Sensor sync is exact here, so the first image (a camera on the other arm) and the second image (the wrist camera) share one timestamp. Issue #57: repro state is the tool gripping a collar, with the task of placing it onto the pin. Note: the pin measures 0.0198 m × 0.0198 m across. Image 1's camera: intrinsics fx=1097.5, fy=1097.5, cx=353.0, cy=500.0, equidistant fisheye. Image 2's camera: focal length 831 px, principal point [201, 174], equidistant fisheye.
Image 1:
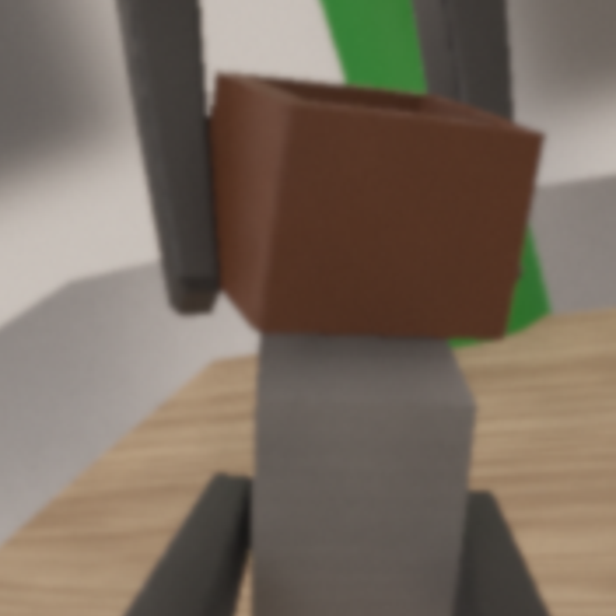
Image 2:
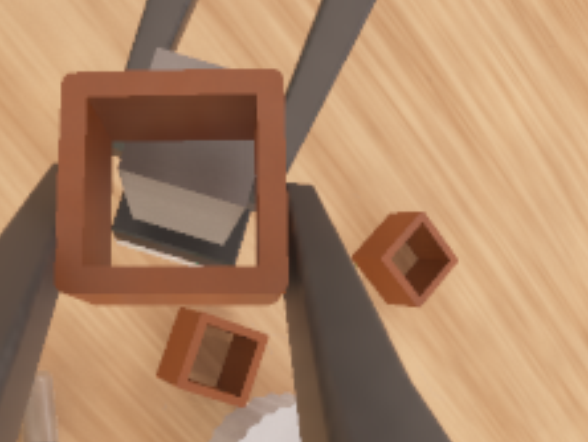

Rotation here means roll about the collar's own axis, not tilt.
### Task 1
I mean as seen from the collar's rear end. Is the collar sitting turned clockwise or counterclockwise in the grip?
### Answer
counterclockwise

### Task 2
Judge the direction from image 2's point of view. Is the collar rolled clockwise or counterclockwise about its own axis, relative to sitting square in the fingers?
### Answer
counterclockwise

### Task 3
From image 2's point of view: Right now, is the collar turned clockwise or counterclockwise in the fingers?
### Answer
counterclockwise

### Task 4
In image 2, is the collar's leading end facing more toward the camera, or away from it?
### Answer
away
